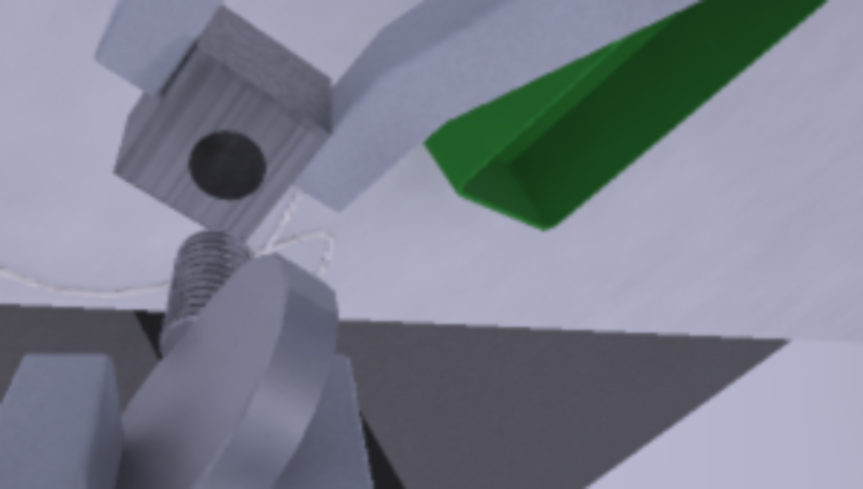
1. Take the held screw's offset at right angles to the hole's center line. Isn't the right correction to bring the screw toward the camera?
Yes
